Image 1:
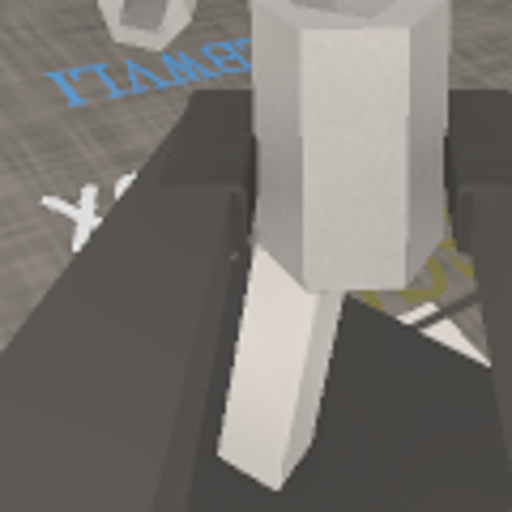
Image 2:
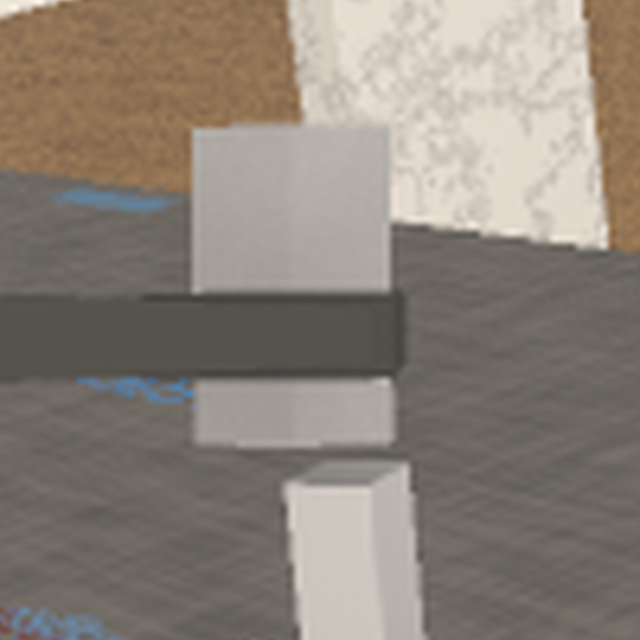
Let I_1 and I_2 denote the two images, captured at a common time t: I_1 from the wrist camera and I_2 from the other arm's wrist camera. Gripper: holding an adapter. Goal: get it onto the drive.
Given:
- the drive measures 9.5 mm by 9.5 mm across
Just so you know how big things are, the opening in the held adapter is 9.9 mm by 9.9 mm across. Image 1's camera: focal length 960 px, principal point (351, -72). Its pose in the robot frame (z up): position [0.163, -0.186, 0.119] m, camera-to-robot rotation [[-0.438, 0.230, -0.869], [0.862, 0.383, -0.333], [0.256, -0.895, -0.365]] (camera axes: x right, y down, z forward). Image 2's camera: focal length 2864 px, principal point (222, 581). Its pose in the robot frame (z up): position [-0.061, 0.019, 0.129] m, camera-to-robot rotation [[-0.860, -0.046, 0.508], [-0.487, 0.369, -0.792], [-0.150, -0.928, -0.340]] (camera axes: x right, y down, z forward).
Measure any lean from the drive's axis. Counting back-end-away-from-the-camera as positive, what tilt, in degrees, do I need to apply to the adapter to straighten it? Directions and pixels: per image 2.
-10.0 degrees
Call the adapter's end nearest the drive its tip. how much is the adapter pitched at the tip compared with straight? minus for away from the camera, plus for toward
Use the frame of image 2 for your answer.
+10.0°
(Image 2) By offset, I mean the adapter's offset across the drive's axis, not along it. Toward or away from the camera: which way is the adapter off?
Toward the camera
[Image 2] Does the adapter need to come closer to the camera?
No.
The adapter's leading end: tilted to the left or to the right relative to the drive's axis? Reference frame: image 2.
Left
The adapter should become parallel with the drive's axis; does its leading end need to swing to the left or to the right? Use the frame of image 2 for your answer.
Right
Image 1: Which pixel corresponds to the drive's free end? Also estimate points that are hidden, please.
(306, 243)
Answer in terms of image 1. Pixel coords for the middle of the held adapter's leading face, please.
(351, 241)
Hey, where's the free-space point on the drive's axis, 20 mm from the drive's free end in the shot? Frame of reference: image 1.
(334, 101)
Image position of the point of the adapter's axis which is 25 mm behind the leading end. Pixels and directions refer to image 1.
(351, 40)
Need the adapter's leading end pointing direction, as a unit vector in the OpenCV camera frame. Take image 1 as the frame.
[0.00, 0.96, 0.26]
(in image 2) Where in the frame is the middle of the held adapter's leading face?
(294, 441)
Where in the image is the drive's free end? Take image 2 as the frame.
(346, 473)
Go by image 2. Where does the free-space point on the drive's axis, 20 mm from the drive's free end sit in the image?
(327, 273)
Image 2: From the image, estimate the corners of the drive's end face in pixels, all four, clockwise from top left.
(281, 484), (327, 459), (410, 462), (367, 486)
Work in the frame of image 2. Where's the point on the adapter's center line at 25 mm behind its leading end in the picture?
(291, 182)
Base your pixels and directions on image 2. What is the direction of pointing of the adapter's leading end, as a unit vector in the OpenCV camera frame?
[0.01, 0.99, 0.10]
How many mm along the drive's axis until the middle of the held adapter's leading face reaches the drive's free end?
5 mm
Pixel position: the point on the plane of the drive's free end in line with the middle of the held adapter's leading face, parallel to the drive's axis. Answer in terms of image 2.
(299, 488)
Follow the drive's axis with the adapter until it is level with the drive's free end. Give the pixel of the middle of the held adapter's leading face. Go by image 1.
(343, 274)
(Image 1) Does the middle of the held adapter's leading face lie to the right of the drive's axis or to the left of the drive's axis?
Right
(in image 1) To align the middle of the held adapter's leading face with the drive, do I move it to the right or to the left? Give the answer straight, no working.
Left
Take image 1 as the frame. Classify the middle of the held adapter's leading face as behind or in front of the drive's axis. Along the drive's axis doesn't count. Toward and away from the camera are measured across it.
In front
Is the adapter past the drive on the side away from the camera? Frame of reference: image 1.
No
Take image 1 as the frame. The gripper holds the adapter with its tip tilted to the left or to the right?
The tip is tilted to the right.
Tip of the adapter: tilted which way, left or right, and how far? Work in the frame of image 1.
10.7° to the right
